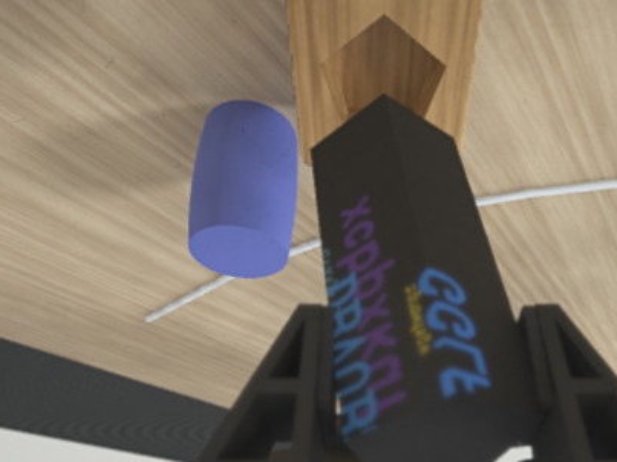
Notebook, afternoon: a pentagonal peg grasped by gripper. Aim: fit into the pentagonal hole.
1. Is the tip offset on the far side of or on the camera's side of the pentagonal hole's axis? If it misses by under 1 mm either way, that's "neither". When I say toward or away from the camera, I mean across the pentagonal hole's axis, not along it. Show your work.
Tip at (382, 163), pentagonal hole at (382, 86)
Gap along the axis ≈ 29.3 mm
Pushed straight in, it lands at (380, 86)
Its miss has a component of 0.2 px towards the camera
Scale that way ≈ 4.76 px/mm
Offset = 0.2 / 4.76 = 0.0 mm
=> neither
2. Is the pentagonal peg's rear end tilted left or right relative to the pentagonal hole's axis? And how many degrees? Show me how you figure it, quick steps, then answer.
Tip at (382, 163)
50 mm back along its center line: (435, 404)
If it were straight, that would be at (385, 386)
The difference has a component of 50.5 px right
At about 7.76 px/mm, that's 50.5 / 7.76 = 6.5 mm
Its rear end leans asin(6.5 / 50) = 7° that way, so its tip points left
=> right, 7°
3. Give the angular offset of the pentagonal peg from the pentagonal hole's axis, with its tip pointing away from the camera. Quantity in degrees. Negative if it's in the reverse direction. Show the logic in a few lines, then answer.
If it were straight, the pentagonal peg would be seen about 32° from end-on
It's seen about 38° from end-on
Its rear end leans 38 - 32 = 6° away from the camera, so its tip points towards the camera
=> -6
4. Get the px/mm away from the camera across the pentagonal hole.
4.8
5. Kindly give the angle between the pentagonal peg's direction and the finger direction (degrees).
8°
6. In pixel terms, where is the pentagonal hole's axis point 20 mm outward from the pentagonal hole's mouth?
(383, 135)
